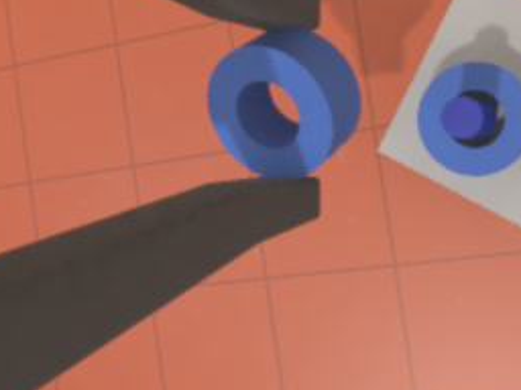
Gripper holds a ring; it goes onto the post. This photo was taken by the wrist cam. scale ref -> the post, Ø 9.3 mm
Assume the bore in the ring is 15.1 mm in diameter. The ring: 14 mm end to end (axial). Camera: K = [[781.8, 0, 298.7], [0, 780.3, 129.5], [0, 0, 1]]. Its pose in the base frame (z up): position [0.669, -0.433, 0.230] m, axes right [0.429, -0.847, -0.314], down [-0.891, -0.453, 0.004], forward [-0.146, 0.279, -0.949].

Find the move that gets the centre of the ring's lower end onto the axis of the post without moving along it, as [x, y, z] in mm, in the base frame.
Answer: [9.9, -31.8, 0.0]

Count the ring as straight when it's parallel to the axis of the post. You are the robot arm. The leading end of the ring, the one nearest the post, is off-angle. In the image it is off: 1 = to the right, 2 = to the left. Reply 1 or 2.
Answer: 1

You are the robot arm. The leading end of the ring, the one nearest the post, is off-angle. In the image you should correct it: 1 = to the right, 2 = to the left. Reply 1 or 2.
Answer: 2

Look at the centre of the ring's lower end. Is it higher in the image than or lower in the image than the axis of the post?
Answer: Higher

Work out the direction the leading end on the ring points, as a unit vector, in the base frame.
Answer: [0.44, -0.01, -0.90]

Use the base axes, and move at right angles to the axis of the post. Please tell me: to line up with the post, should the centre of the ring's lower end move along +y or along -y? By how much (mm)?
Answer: 31.8 mm -y

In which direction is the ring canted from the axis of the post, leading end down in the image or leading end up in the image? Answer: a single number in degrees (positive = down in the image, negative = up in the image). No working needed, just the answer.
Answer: -23

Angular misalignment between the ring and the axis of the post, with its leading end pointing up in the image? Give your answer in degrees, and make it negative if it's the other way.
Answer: +23

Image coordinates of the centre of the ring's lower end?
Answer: (299, 91)

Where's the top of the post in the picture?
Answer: (461, 117)

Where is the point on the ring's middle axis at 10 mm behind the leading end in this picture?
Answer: (276, 109)

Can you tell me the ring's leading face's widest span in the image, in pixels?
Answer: 137

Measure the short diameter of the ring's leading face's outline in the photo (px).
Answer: 109

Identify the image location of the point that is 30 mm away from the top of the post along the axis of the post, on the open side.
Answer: (442, 116)

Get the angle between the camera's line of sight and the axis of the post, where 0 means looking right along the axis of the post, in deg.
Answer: 7

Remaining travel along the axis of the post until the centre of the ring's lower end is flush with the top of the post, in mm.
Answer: Unclear when looking along the axis: probably 11 to 30 mm. A side view would settle it.

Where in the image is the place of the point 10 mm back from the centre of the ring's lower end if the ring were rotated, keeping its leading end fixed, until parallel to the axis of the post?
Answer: (284, 89)

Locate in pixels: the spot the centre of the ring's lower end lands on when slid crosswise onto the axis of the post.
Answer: (452, 116)

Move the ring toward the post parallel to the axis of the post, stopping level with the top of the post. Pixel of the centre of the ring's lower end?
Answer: (320, 94)
